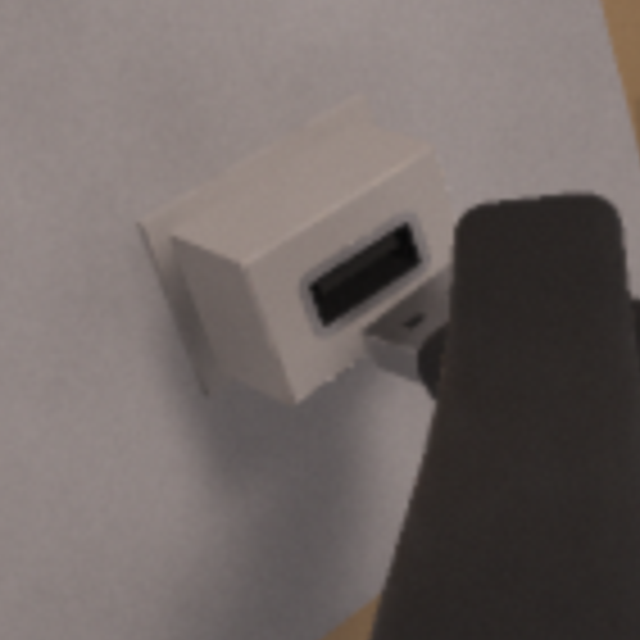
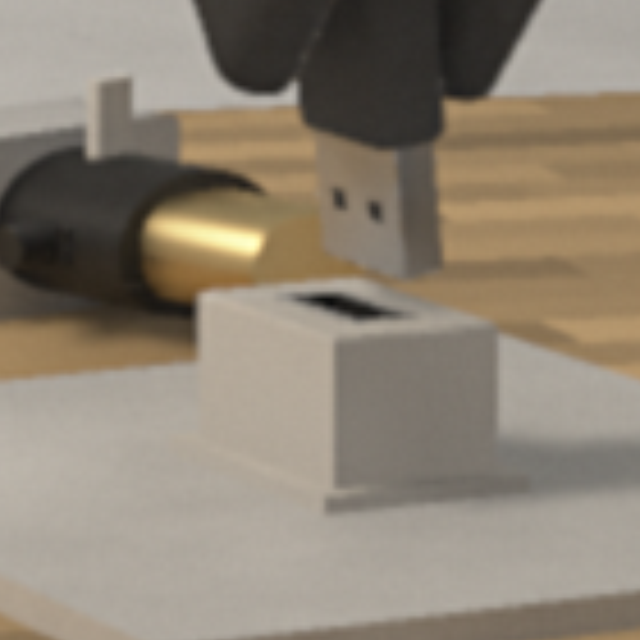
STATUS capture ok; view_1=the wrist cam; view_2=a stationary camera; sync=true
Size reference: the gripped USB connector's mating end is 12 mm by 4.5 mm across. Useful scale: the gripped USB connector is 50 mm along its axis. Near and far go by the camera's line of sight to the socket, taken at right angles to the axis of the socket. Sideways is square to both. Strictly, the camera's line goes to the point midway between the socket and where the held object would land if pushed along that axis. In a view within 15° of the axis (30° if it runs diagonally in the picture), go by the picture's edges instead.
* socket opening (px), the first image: (366, 273)
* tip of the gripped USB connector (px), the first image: (415, 314)
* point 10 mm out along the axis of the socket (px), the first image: (430, 298)
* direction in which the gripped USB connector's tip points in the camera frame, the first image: [-0.57, -0.09, 0.82]
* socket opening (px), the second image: (346, 306)
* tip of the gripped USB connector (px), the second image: (383, 261)
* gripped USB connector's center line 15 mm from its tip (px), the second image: (369, 96)
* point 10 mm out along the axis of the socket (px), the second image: (346, 192)
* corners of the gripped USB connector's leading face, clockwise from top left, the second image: (322, 253), (363, 240), (446, 269), (404, 282)
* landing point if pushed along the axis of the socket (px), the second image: (383, 298)
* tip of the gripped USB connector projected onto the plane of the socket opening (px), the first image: (395, 305)
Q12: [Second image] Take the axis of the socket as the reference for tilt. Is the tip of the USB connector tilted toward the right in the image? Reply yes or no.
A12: yes
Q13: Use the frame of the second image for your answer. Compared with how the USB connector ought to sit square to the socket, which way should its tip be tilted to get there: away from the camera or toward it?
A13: Toward it
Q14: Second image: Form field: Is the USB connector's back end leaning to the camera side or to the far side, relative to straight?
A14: The back end leans 8° to the camera side.
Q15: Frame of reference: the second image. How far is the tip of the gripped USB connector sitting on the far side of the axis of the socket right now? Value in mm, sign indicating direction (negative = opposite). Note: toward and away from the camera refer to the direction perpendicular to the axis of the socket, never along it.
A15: 4
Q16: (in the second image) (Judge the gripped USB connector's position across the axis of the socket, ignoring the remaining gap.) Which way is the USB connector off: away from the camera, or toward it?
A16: away
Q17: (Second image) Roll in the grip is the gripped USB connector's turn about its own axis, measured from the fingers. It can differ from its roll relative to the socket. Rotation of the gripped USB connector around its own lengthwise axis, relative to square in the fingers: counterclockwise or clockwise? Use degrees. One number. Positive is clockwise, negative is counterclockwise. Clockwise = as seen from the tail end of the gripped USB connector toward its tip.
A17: -12
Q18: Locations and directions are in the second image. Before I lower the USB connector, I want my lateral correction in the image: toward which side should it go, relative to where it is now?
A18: The left.
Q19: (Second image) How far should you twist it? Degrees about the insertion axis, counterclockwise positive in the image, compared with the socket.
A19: -6
